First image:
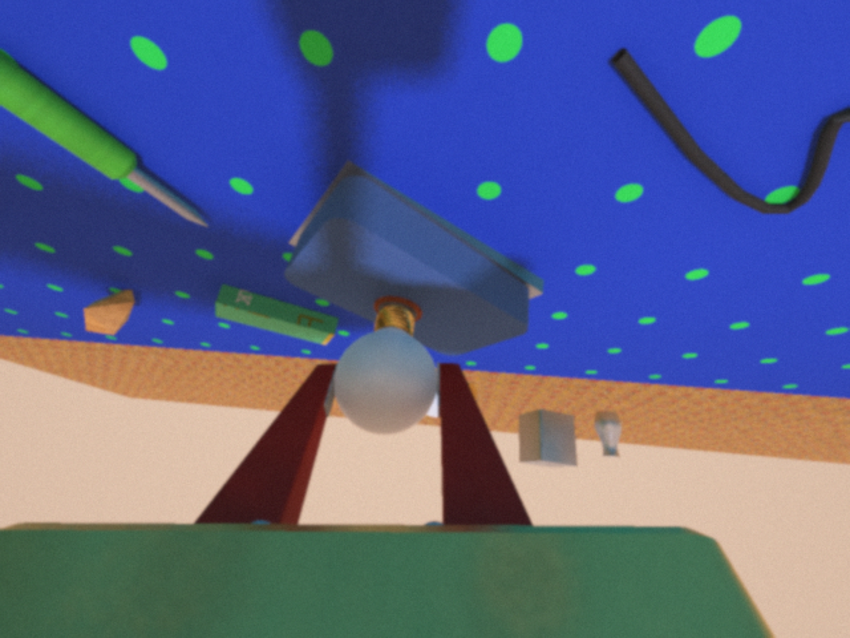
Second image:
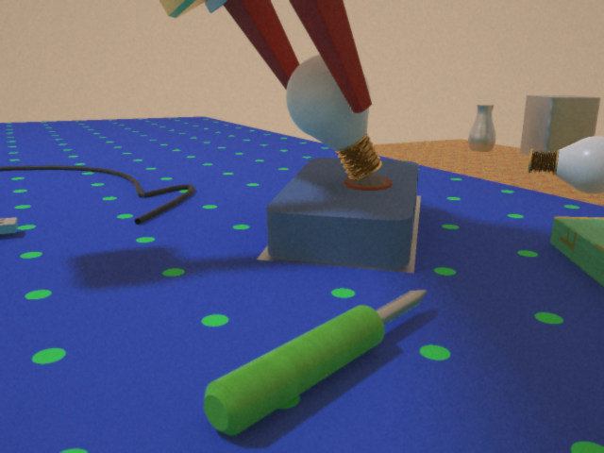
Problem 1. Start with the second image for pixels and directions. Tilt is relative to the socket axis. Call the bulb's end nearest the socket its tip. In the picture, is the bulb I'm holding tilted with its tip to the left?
No
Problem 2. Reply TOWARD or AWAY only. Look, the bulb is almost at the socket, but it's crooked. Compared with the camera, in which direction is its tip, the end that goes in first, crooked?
AWAY
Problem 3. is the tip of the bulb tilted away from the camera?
yes
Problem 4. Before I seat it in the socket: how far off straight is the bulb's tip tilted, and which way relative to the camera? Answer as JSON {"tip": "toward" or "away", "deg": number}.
{"tip": "away", "deg": 8.0}
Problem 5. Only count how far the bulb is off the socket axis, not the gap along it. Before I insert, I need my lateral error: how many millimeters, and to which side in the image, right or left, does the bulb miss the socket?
1 mm, left
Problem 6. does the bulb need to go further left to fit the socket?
no
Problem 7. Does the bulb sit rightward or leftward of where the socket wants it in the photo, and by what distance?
Leftward, 1 mm
